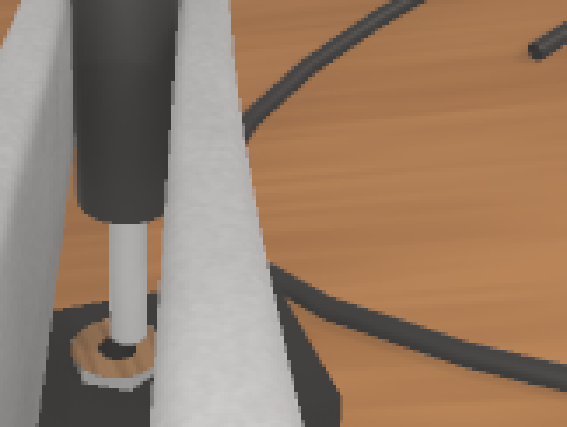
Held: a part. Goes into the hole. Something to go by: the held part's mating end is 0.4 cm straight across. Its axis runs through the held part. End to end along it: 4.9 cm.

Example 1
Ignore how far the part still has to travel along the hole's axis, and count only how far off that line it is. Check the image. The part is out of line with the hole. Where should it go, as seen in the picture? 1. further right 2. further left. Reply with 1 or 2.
2

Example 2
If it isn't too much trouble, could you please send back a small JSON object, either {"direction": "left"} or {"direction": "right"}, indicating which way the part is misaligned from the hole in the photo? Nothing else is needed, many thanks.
{"direction": "right"}
